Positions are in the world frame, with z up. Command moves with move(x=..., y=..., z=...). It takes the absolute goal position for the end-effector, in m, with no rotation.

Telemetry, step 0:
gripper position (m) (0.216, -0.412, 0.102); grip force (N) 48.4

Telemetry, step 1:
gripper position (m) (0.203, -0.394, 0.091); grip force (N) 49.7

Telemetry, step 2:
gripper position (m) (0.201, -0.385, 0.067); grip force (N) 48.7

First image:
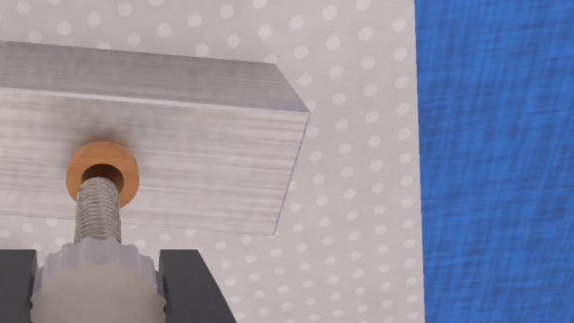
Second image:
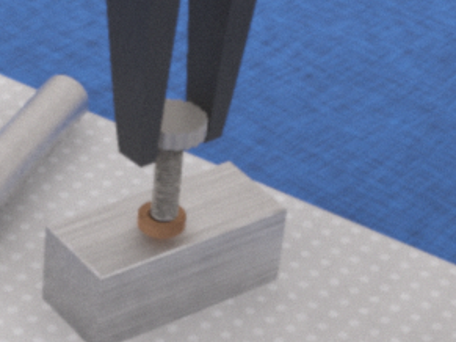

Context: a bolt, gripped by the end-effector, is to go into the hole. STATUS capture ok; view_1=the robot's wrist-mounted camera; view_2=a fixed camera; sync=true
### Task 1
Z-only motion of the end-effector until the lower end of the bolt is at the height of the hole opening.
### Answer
move(x=0.201, y=-0.385, z=0.065)

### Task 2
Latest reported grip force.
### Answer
48.7 N
